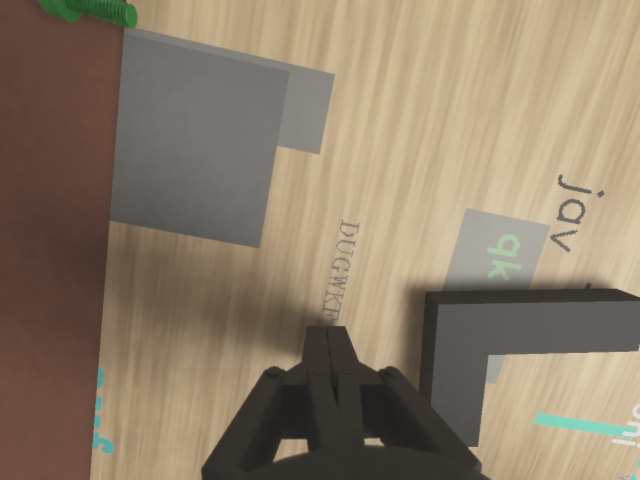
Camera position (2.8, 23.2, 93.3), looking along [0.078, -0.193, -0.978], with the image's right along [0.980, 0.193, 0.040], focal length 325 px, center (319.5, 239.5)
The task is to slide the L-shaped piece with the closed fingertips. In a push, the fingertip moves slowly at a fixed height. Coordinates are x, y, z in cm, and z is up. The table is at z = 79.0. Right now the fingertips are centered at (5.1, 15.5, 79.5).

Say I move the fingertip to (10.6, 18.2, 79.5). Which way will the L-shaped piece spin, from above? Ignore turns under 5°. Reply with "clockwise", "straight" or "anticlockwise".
clockwise

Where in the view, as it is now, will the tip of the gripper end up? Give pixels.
(451, 313)

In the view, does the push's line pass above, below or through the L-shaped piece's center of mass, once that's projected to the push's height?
Above it
